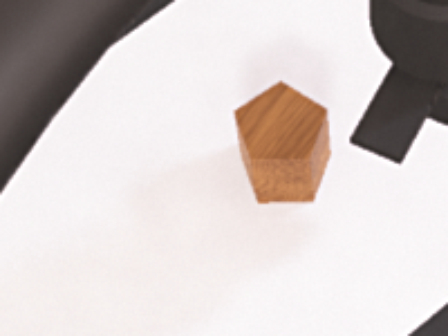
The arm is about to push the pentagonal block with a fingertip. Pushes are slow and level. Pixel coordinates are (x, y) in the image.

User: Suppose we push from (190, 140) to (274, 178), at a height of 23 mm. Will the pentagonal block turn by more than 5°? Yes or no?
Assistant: Yes
